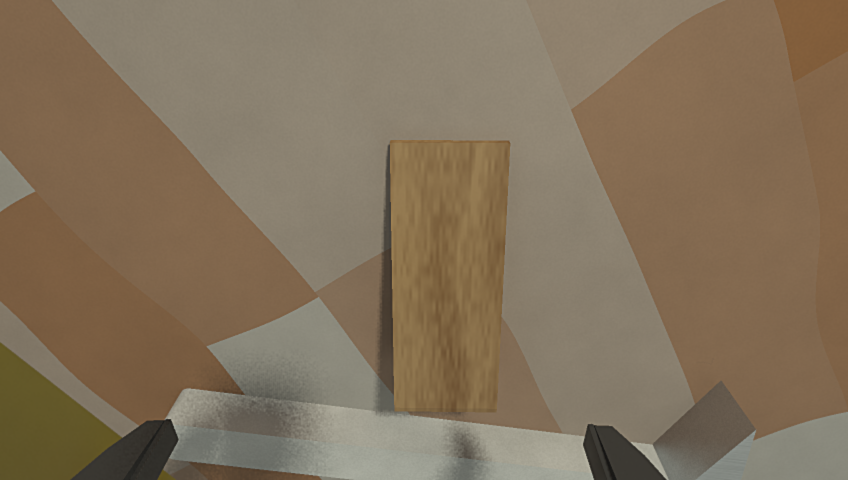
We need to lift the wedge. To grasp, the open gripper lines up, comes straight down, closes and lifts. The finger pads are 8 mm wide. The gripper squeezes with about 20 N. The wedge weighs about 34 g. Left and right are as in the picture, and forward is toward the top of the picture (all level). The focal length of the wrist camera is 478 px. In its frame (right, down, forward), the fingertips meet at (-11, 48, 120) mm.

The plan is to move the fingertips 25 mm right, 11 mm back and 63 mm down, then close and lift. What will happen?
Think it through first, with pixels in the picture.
Open fingertips: (326, 311) and (599, 313)
Their height above the table: 10 mm
Way in: clear.
The fingers overlap it by 9 mm from their tips.
Width at the pads: 39 mm
Once gripped, the pads press on it head-on.
Weight: about 34 g
Center of mass: (446, 308), 1 mm horizontally from the middle of where it's gripped
The pads can hold that.
Answer: It's held firmly, and lifts cleanly.

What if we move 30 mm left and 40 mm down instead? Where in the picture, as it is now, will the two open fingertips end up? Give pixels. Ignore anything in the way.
(141, 326) and (457, 329)

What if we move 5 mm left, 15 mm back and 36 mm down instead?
(222, 369) and (530, 372)

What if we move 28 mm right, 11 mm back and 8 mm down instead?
(299, 433) and (674, 437)

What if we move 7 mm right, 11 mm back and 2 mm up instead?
(208, 466) and (605, 471)

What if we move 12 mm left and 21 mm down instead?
(170, 368) and (524, 371)

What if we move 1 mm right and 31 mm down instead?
(226, 345) and (560, 348)

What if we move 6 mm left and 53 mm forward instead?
(80, 248) and (599, 252)
